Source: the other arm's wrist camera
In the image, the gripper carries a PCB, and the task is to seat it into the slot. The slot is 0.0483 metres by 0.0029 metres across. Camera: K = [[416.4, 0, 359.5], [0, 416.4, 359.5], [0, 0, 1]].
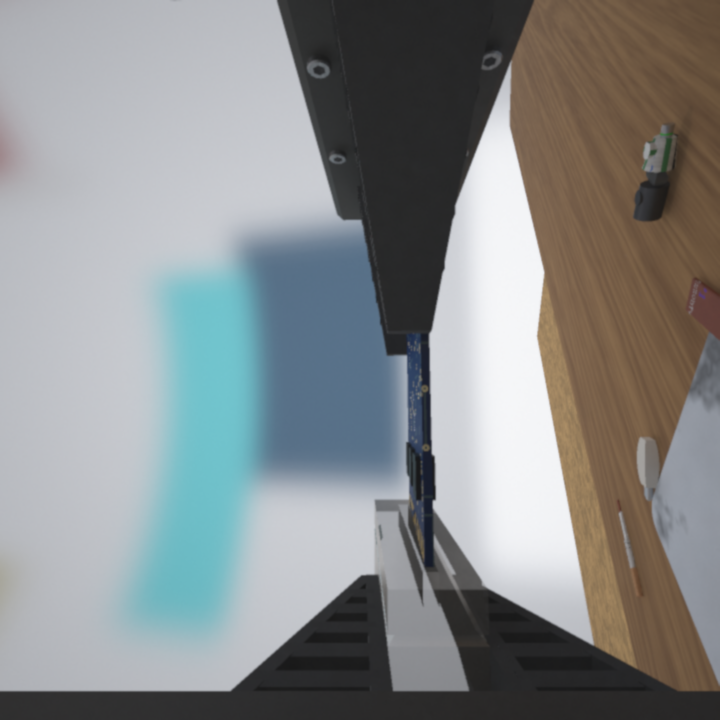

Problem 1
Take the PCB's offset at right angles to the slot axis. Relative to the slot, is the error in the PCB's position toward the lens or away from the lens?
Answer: Toward the lens
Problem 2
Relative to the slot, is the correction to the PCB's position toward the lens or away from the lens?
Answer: Away from the lens
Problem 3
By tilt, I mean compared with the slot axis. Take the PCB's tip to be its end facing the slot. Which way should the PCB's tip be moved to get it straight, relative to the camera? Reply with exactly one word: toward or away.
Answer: away
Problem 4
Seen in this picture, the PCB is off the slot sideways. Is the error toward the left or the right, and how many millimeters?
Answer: Toward the right, 1.2 mm
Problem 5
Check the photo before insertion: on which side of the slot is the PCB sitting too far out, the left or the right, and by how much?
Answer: The right, 1.2 mm
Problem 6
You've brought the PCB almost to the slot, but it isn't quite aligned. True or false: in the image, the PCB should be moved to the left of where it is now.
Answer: True
